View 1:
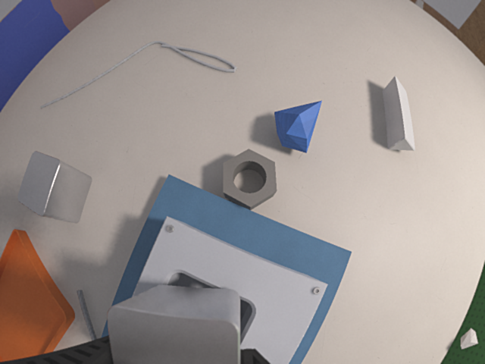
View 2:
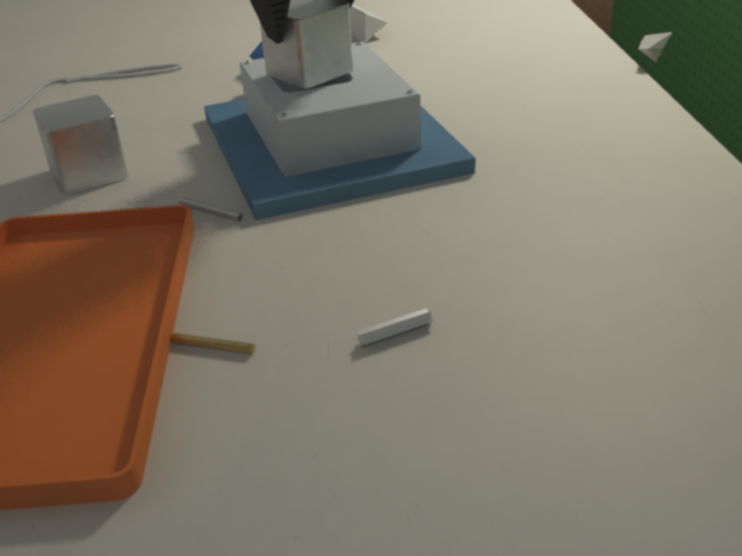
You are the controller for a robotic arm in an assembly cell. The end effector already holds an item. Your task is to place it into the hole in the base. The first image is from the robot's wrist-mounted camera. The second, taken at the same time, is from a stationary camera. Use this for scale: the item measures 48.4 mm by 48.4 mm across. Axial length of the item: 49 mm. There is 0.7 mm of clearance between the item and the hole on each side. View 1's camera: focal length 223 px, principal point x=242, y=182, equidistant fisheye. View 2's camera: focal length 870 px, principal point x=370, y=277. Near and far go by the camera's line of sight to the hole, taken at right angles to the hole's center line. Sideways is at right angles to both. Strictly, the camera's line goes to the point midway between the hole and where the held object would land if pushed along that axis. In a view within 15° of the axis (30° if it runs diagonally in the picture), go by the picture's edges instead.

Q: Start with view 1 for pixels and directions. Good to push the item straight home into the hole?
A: No. Turn the item 24° clockwise, as seen from its back end. Move the item 0.7 mm nearer to the camera. Then push it straight in.
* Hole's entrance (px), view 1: x=197, y=325
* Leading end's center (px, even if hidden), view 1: x=195, y=327
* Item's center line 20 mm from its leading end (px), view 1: x=187, y=342
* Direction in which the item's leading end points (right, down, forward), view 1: [-0.01, 0.26, 0.96]
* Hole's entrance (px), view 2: x=309, y=74
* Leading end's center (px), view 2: x=309, y=72
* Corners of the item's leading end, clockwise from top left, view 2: x=264, y=73, x=313, y=55, x=355, y=70, x=305, y=89
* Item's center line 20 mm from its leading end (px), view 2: x=307, y=45
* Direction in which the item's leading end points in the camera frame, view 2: [0.05, 0.83, 0.56]
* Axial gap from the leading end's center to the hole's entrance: 2.3 mm
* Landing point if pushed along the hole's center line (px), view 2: x=309, y=75
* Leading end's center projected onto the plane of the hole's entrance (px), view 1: x=196, y=326
